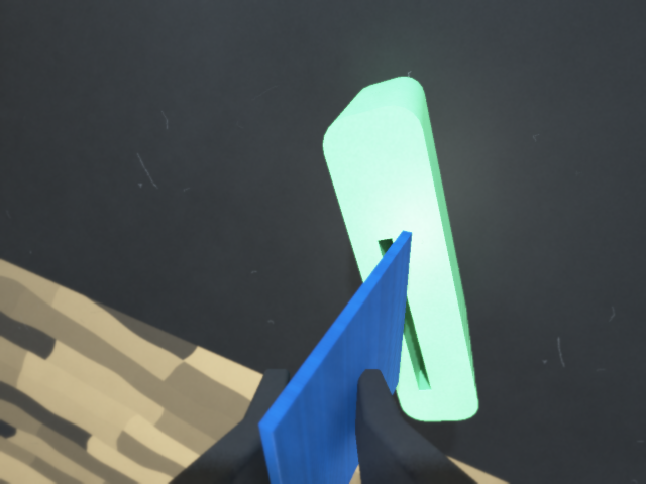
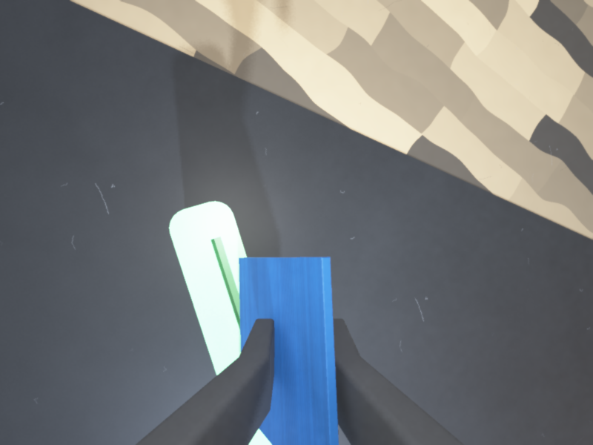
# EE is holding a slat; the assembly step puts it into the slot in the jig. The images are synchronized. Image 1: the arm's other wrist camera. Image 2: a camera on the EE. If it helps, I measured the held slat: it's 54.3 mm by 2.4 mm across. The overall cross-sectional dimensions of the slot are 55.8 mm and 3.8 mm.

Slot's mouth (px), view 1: [406, 321]
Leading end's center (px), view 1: [400, 315]
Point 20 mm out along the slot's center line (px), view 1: [403, 371]
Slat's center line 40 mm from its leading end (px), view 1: [331, 436]
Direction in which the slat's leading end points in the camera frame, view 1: [0.49, -0.49, 0.72]
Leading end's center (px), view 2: [243, 330]
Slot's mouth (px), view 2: [237, 305]
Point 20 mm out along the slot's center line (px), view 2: [238, 319]
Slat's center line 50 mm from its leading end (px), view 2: [313, 371]
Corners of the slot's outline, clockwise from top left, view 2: [210, 239], [220, 236], [262, 369], [253, 372]
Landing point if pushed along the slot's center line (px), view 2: [242, 324]
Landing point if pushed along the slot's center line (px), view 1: [402, 299]

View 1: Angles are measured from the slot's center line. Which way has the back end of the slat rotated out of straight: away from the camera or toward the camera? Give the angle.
Away from the camera, 5°

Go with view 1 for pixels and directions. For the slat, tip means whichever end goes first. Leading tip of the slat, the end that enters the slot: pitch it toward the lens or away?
Away

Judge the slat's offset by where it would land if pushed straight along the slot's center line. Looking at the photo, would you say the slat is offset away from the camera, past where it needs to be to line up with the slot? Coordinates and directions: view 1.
No

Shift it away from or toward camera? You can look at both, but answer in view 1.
Away

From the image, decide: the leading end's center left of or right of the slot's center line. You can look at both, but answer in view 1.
Left

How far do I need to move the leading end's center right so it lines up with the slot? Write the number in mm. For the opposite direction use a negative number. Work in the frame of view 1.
1.8

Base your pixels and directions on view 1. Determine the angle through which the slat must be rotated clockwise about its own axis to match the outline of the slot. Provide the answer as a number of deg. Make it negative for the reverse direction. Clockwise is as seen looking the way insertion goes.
-17

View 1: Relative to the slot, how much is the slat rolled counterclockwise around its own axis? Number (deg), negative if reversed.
-17

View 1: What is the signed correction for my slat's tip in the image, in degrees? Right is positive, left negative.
-17°

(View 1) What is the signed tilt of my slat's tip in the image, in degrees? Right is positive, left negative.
17°

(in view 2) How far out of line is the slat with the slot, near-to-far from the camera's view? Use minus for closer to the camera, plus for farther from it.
+8.0 mm

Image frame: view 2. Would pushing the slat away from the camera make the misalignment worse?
Yes
